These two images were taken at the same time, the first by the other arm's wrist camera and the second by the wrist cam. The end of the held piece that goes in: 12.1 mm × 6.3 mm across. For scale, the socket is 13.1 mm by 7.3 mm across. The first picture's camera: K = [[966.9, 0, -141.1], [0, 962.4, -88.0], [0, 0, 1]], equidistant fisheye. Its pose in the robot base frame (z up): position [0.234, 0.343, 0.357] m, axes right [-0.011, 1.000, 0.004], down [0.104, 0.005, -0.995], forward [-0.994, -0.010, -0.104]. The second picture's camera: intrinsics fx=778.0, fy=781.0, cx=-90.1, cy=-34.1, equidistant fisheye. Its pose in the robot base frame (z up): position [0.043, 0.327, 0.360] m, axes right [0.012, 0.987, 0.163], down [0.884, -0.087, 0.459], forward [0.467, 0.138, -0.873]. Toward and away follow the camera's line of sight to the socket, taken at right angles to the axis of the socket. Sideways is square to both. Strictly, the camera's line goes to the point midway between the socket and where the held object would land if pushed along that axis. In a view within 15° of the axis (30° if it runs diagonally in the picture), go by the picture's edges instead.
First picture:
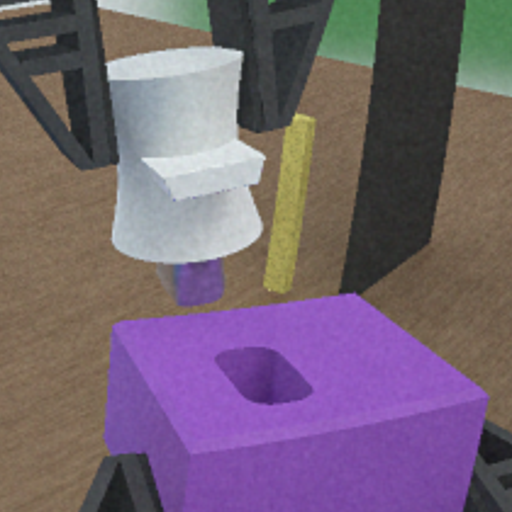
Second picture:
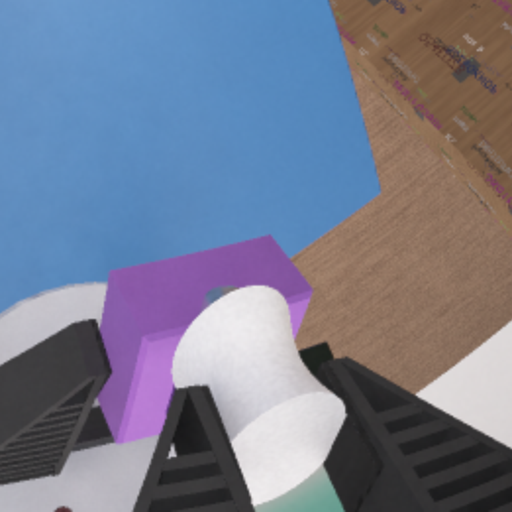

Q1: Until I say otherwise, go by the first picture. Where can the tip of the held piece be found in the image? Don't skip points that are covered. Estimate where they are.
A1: [191, 289]
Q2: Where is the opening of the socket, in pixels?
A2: [262, 373]
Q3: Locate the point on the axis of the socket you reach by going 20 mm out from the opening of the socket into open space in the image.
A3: [279, 182]
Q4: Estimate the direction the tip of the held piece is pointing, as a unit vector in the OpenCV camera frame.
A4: [0.15, 0.99, -0.07]
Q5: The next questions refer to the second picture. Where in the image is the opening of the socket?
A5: [189, 393]
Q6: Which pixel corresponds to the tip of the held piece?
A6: [215, 313]
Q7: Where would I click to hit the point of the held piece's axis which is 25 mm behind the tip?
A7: [272, 439]
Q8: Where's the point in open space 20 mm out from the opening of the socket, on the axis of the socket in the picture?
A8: [237, 485]
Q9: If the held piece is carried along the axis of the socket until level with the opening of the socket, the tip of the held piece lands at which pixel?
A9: [212, 307]
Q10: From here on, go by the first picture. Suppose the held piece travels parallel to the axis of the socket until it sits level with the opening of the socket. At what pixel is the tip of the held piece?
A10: [190, 299]
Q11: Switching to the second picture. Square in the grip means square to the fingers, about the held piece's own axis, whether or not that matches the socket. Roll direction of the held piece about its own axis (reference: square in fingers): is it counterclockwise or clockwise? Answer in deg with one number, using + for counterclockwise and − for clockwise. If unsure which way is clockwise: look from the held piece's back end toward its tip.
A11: -4
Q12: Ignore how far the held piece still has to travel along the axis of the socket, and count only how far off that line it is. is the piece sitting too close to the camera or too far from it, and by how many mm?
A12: too close to the camera, 19.0 mm
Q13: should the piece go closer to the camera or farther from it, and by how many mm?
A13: farther from the camera, 19.0 mm
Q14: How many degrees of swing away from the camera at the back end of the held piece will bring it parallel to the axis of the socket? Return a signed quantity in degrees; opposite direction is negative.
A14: 7
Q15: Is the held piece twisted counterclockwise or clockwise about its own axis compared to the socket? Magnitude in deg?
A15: Clockwise, 4°
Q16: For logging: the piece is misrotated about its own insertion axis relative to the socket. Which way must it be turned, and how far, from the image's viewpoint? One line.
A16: counterclockwise 4 degrees
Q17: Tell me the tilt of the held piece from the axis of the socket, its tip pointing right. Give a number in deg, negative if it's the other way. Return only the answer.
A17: 5
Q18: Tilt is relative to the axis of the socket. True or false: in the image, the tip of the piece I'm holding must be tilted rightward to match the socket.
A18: False
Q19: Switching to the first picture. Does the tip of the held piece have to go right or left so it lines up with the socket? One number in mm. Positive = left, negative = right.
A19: -8.6
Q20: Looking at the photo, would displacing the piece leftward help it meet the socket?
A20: No
